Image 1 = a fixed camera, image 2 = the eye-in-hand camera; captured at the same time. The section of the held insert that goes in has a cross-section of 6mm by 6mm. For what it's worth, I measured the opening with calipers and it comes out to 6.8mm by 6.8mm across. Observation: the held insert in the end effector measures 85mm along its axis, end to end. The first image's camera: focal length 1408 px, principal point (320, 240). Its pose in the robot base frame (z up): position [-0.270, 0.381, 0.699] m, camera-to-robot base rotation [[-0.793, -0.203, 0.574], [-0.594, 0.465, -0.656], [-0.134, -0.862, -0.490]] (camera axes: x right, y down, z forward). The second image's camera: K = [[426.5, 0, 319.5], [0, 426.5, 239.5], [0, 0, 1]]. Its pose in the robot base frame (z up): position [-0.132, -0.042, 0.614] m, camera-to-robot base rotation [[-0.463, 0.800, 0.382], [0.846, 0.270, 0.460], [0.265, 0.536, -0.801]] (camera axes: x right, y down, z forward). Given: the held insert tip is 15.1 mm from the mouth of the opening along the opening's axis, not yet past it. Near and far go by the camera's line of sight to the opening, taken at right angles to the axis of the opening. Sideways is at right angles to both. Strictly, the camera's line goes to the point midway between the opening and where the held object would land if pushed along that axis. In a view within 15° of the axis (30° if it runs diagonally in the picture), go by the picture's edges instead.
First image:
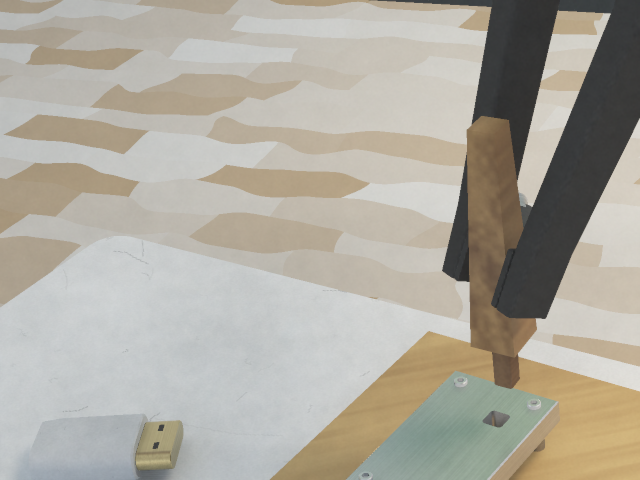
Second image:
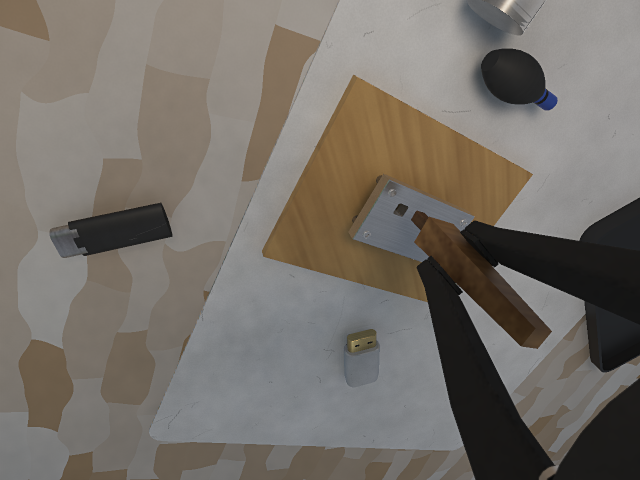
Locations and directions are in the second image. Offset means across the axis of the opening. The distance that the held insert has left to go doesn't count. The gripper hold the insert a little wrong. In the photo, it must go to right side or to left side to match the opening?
Left side

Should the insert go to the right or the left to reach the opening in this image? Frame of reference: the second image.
The left

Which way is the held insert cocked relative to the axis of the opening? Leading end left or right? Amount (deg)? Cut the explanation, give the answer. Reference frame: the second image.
1 degree left

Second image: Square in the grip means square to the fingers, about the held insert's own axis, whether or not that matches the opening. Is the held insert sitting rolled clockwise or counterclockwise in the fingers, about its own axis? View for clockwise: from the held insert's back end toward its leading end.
Counterclockwise
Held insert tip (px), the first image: (507, 381)
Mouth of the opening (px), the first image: (496, 419)
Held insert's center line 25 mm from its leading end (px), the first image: (502, 312)
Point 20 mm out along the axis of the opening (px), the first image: (491, 365)
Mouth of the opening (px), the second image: (400, 210)
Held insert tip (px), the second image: (417, 216)
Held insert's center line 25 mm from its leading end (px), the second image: (443, 243)
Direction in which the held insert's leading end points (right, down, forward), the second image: [-0.28, -0.53, 0.80]
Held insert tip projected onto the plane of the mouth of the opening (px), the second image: (404, 202)
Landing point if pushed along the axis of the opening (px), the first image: (510, 422)
